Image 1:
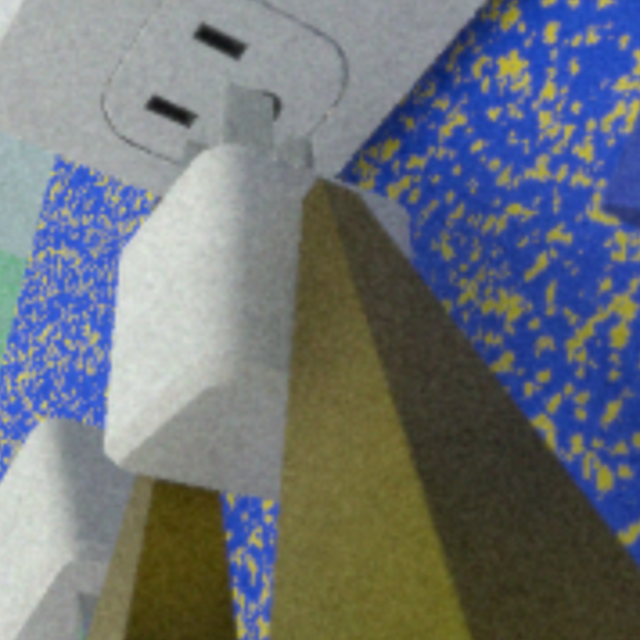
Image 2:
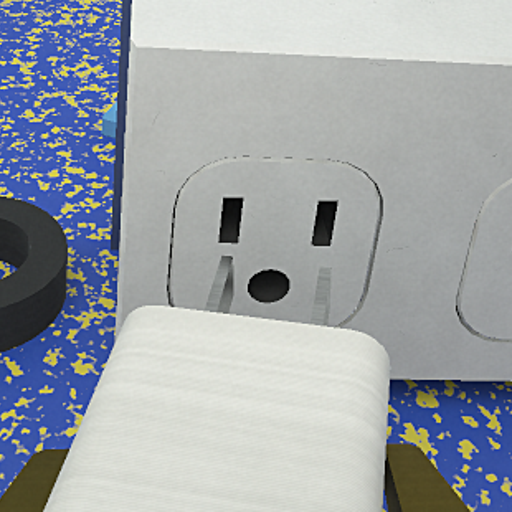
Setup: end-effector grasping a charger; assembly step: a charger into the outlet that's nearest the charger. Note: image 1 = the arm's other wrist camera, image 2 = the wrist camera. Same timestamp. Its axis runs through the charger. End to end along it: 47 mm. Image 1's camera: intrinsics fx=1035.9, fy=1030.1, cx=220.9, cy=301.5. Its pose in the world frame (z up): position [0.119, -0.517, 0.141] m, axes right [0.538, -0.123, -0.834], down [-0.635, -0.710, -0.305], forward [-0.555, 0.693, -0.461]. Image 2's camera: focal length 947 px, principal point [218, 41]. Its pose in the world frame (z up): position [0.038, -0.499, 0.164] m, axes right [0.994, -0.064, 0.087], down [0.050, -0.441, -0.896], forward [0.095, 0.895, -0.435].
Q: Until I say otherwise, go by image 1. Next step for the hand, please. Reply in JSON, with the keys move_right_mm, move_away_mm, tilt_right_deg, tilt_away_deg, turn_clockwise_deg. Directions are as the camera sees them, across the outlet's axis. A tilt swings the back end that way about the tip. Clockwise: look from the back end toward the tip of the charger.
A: {"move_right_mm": -3.1, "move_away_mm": -3.0, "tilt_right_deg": 10, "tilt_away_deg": -11, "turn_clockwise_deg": 6}
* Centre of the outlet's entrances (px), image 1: [226, 92]
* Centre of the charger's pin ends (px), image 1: [259, 131]
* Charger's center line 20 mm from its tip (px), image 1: [259, 252]
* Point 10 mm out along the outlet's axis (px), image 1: [236, 135]
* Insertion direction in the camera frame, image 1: [-0.12, -0.71, 0.69]
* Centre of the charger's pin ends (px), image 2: [275, 310]
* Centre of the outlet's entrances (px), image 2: [273, 252]
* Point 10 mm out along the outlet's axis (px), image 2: [282, 303]
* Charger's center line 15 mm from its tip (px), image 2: [257, 395]
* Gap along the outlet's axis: 7 mm
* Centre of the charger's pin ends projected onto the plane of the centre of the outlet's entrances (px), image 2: [270, 277]
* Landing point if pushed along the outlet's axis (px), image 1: [252, 104]
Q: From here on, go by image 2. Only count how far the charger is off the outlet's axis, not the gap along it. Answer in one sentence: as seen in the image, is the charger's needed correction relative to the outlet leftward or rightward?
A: Its needed correction is rightward.
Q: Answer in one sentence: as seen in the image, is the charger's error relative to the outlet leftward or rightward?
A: Its error is leftward.
